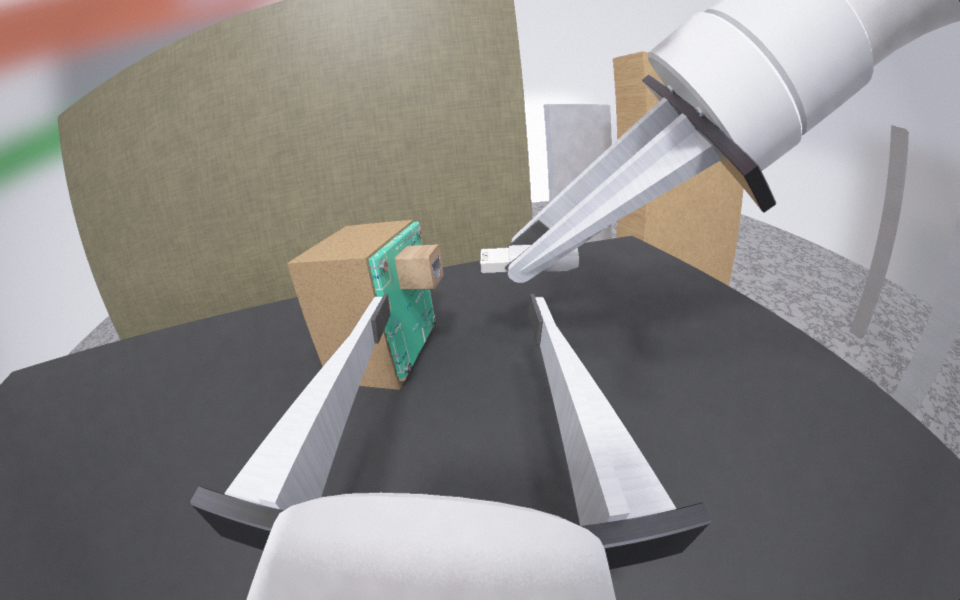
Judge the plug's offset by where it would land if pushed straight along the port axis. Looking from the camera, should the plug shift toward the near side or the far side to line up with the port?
Near side

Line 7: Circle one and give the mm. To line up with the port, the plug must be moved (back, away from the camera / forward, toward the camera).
Forward, toward the camera, 5.8 mm

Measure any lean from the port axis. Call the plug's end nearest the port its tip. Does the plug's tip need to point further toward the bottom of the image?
No

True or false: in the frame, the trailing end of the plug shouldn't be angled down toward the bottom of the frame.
False

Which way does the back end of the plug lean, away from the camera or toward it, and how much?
Away from the camera, 5 degrees.

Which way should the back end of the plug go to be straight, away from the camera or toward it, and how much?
Toward the camera, 5 degrees.

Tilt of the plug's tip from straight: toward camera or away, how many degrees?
Toward, 5°

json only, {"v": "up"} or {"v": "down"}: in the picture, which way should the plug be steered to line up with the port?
{"v": "down"}

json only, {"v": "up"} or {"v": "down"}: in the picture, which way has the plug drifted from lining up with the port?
{"v": "up"}
